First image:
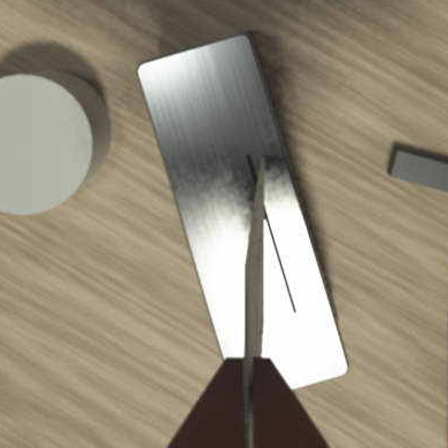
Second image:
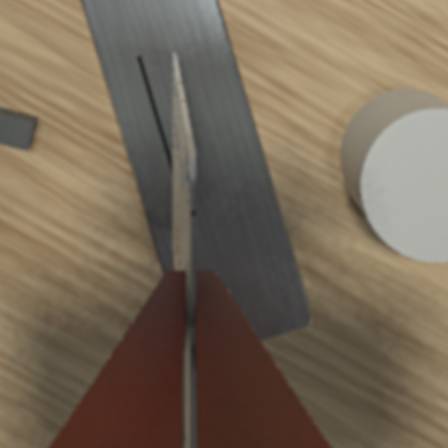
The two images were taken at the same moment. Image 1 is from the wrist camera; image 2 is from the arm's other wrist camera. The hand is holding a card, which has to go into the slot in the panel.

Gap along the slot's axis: 4.2 mm
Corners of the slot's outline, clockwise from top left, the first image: [246, 157], [250, 156], [296, 310], [292, 311]
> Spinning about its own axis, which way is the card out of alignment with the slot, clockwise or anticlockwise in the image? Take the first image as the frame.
It's out clockwise.
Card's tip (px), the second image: [174, 144]
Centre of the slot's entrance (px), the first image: [271, 233]
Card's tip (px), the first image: [263, 240]
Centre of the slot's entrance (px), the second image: [164, 142]
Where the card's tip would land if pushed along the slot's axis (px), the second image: [174, 140]
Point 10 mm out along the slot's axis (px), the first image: [272, 244]
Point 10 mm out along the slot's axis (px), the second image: [164, 154]
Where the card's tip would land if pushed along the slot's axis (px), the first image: [263, 236]
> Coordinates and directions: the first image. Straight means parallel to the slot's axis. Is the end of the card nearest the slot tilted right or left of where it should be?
right
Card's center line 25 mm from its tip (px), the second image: [177, 177]
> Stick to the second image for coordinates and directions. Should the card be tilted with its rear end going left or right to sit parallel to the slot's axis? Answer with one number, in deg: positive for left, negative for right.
2
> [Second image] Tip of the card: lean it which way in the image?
Right
